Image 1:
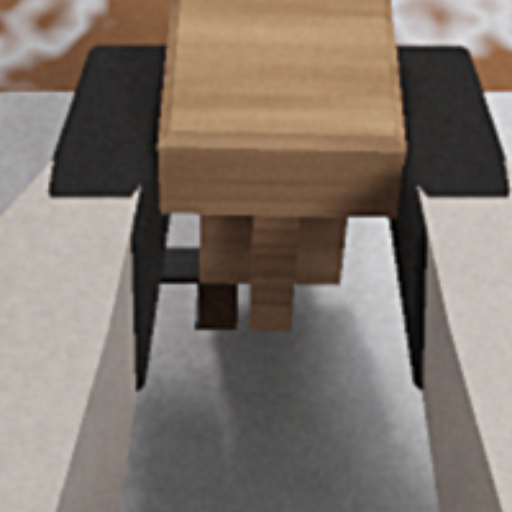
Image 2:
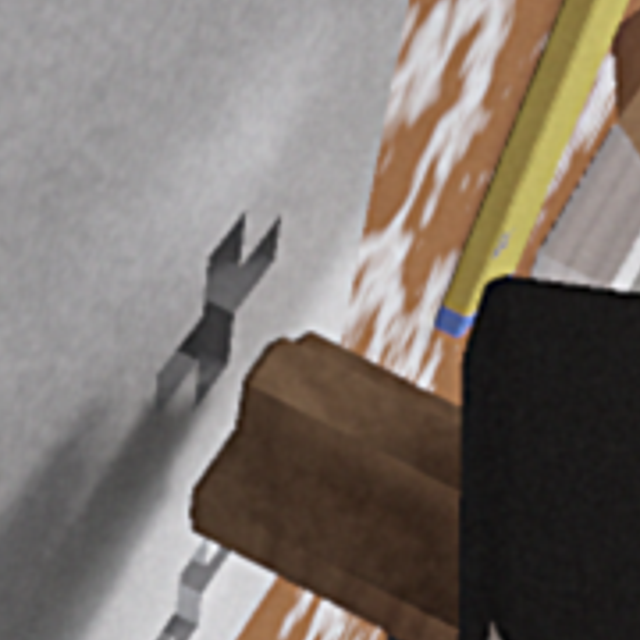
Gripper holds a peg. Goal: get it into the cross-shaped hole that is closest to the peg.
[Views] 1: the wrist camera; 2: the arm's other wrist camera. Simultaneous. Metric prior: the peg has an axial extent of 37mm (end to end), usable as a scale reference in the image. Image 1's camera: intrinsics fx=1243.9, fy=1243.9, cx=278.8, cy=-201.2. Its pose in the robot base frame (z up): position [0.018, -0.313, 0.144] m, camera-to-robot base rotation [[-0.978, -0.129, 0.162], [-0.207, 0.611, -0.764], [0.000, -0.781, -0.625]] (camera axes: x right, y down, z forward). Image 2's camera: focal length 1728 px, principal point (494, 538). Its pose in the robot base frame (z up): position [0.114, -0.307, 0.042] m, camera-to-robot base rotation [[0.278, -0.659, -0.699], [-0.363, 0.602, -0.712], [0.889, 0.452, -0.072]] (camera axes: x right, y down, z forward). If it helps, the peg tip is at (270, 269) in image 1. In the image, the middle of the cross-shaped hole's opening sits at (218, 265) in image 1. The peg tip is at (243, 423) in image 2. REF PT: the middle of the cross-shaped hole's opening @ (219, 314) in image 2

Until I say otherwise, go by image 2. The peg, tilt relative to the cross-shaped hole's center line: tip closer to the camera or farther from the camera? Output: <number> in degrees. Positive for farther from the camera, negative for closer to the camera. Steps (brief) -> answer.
Tip at (243, 423)
10 mm back along its center line: (377, 493)
If it were straight, that would be at (377, 491)
The difference has a component of 0.8 px farther from the camera
At about 2.23 px/mm, that's 0.8 / 2.23 = 0.4 mm
Its tail end leans asin(0.4 / 10) = 2° that way, so its tip points closer to the camera
Final answer: -2

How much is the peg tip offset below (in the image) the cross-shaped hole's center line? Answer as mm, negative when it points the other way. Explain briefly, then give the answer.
Tip at (243, 423), cross-shaped hole at (219, 314)
Gap along the axis ≈ 3.8 mm
Pushed straight in, it lands at (192, 398)
Its miss has a component of 86.6 px down in the image
Scale that way ≈ 15.35 px/mm
Offset = 86.6 / 15.35 = 5.6 mm
Final answer: 5.6

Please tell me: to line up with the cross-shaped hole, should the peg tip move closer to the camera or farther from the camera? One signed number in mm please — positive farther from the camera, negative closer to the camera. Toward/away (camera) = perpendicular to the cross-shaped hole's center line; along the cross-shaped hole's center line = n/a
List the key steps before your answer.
Image 2: tip at (243, 423), cross-shaped hole at (219, 314)
Image 1: tip at (270, 269), cross-shaped hole at (218, 265)
Let g be the gap along the axis, d the offset away from image 2's camera, and s the offset downward in image 2
s ≈ 5.6 mm
In image 2 it looks 4.5 mm out along the axis: 0.96 g + 0.27 d - 0.01 s = 4.5
In image 1 it looks 5.8 mm across the axis (right is positive): 0.87 d + 0.49 s = 5.8
Solving: g = 3.8 mm, d = 3.5 mm
Final answer: -3.5

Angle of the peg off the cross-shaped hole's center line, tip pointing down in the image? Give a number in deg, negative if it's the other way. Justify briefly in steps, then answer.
Tip at (243, 423)
10 mm back along its center line: (377, 493)
If it were straight, that would be at (377, 491)
The difference has a component of 1.0 px down in the image
At about 15.22 px/mm, that's 1.0 / 15.22 = 0.1 mm
Its tail end leans asin(0.1 / 10) = 1° that way, so its tip points up in the image
Final answer: -1
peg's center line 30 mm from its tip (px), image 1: (279, 97)
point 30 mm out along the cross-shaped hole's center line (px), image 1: (209, 102)
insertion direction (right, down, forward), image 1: [0.00, 0.78, 0.62]
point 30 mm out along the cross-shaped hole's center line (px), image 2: (637, 525)
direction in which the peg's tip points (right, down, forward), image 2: [-0.89, -0.46, 0.03]
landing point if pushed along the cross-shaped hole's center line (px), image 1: (270, 287)
